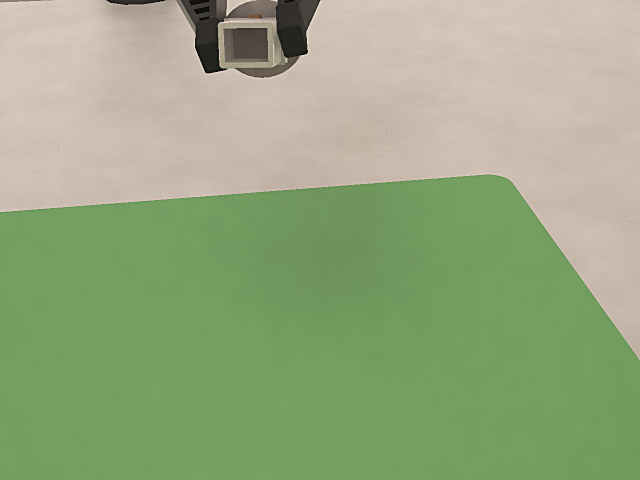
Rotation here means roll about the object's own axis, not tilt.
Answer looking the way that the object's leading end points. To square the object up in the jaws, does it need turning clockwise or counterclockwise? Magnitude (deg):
10° clockwise

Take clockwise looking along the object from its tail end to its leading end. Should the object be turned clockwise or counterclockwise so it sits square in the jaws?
Clockwise
